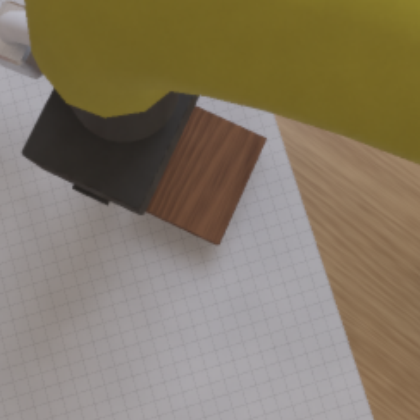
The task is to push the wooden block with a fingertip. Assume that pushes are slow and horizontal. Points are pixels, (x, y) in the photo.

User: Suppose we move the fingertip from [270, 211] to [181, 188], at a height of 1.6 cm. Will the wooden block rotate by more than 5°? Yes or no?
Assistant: Yes
